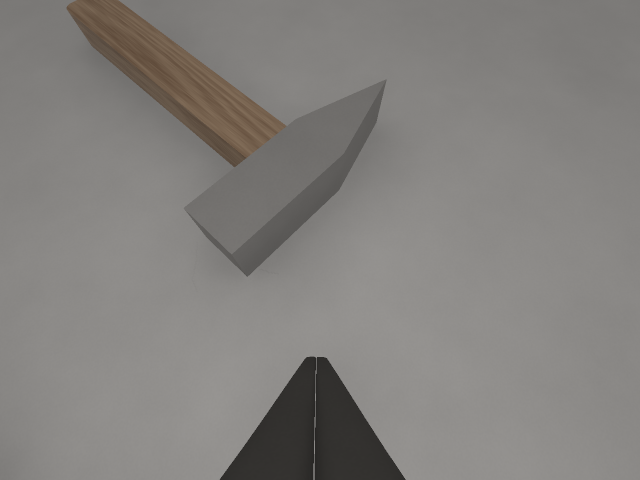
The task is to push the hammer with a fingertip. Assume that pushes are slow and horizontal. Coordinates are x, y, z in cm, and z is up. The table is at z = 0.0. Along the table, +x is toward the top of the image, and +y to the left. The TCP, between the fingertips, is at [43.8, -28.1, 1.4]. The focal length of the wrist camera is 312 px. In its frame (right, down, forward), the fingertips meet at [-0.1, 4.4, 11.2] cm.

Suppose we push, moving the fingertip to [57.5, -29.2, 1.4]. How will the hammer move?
It slides, and turns counterclockwise by about 25° (seen from above).
